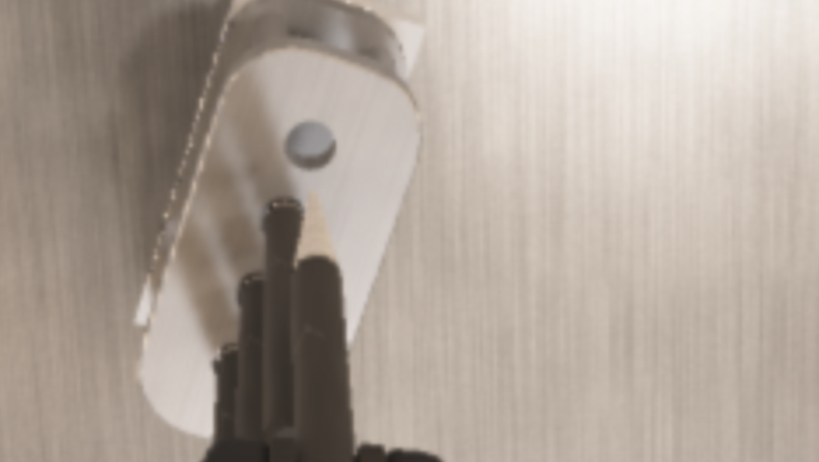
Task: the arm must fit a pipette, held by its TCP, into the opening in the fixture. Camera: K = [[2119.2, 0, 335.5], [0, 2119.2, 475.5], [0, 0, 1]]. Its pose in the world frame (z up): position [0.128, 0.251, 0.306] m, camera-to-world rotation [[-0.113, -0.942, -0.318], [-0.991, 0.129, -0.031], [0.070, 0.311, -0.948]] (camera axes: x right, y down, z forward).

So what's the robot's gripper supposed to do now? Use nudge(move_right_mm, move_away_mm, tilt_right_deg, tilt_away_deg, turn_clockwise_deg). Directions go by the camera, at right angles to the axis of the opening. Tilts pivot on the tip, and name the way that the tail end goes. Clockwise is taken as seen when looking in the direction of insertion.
nudge(0.0, -0.5, 0, 0, 0)
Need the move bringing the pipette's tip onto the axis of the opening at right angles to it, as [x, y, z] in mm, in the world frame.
[0.5, -0.1, 0.1]
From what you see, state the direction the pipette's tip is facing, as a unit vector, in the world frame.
[0.11, -0.06, -0.99]
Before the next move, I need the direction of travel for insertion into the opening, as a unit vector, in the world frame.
[0.12, -0.05, -0.99]
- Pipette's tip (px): [313, 194]
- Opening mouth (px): [310, 145]
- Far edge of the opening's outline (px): [312, 170]
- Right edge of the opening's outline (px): [335, 144]
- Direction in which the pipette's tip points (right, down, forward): [-0.02, -0.42, 0.91]
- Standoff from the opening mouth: 18.7 mm
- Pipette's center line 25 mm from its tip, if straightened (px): [318, 265]
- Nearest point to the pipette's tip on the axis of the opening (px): [313, 191]
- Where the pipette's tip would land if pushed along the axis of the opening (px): [310, 149]
